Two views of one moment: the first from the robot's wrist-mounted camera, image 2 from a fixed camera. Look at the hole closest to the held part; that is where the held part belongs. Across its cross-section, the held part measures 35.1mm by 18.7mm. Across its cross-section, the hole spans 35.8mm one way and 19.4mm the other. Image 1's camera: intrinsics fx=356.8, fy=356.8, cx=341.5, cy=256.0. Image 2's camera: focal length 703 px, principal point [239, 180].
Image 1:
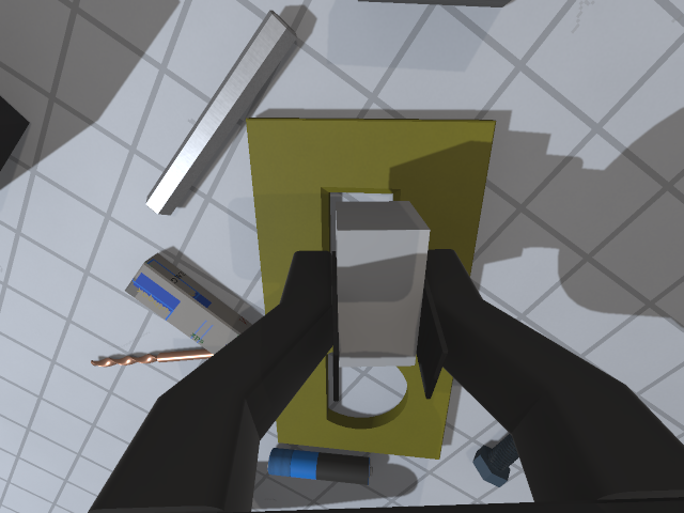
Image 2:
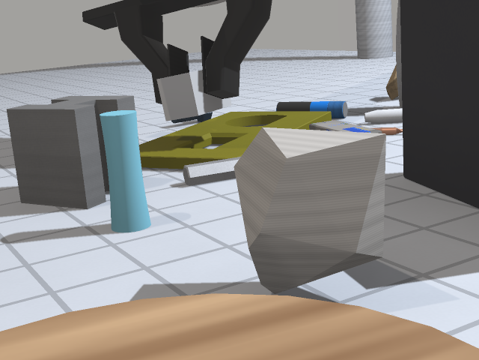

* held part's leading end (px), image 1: [369, 263]
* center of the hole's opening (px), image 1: [358, 250]
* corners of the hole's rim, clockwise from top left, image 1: [327, 193], [393, 195], [386, 301], [328, 298]
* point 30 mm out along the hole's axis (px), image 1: [349, 300]
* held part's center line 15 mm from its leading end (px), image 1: [376, 291]
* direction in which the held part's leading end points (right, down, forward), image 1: [-0.03, -0.42, 0.91]
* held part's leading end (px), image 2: [199, 113]
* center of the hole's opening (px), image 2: [211, 140]
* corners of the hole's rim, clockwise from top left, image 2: [177, 147], [211, 133], [244, 133], [211, 147]
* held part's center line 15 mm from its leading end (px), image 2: [193, 83]
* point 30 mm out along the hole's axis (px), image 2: [206, 80]
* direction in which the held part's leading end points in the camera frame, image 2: [0.20, 0.97, 0.16]
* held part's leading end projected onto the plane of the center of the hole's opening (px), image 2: [202, 141]
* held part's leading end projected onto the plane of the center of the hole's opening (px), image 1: [372, 244]
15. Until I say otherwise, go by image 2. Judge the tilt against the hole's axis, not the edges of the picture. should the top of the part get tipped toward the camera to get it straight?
yes
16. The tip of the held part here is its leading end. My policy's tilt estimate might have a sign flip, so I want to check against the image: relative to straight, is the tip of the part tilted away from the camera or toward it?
The tip is tilted toward the camera.
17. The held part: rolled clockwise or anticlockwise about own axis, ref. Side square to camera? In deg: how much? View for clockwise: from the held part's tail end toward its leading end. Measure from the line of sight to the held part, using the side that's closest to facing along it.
clockwise, 31°
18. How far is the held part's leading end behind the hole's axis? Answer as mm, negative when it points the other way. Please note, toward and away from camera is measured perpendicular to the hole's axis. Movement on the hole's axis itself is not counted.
-0.1
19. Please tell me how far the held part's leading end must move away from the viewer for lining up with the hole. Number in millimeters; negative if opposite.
0.1
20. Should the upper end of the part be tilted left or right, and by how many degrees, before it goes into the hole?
Right, 7 degrees
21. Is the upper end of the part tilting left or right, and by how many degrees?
Left, 7 degrees
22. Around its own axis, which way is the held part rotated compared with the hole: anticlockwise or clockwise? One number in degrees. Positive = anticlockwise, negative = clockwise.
0
